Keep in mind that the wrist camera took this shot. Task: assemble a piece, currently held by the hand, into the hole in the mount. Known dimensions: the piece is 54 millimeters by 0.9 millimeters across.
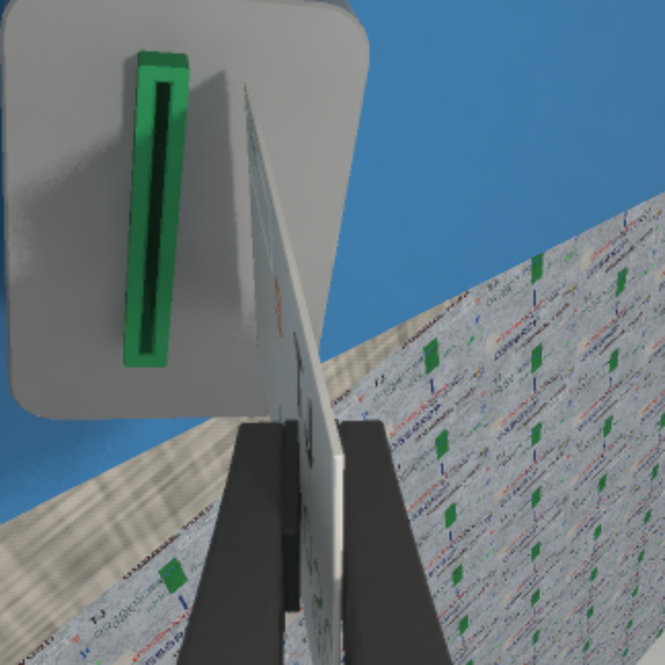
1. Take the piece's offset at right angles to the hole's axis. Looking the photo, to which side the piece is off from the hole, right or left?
Right
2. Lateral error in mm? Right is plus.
17 mm
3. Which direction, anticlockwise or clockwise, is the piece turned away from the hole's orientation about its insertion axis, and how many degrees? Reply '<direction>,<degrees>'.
anticlockwise,9
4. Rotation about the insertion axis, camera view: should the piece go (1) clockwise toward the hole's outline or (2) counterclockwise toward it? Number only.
1
